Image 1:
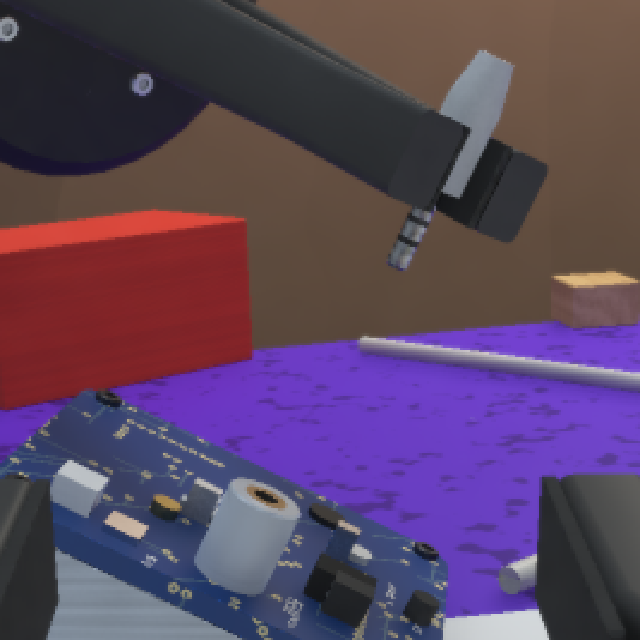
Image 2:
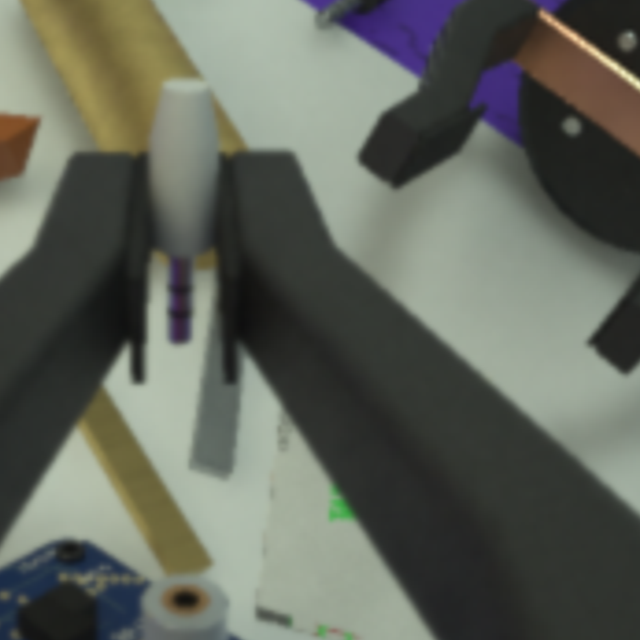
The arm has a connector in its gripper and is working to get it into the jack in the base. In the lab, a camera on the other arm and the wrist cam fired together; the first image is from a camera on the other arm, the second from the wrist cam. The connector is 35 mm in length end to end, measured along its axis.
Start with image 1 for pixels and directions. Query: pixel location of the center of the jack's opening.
[266, 497]
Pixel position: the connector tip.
[395, 267]
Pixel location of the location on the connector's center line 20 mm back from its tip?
[452, 148]
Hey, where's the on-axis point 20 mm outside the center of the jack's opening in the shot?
[317, 390]
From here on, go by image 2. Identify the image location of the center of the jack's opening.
[185, 599]
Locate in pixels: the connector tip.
[179, 341]
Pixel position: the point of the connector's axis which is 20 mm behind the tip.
[183, 198]
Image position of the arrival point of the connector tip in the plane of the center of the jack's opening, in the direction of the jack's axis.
[172, 592]
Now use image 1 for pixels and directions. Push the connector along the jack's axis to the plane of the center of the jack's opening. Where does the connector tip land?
[280, 503]
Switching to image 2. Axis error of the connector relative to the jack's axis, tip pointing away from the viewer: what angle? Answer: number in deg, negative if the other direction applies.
-0.2
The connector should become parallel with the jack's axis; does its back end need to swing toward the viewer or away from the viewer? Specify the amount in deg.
0.2 degrees toward
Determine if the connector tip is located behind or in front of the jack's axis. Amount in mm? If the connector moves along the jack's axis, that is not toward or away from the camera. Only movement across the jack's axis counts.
2 mm behind
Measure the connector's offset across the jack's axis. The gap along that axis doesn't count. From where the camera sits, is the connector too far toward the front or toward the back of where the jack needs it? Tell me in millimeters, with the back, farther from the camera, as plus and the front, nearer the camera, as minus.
+2 mm
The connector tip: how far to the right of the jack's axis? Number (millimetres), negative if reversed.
-2
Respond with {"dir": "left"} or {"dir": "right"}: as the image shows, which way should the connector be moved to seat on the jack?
{"dir": "right"}
